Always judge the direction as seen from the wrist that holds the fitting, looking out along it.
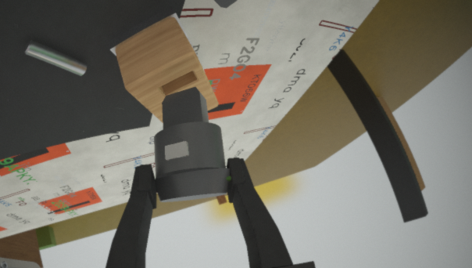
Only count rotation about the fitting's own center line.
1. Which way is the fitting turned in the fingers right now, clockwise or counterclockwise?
counterclockwise
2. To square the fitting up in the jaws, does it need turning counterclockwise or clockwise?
clockwise
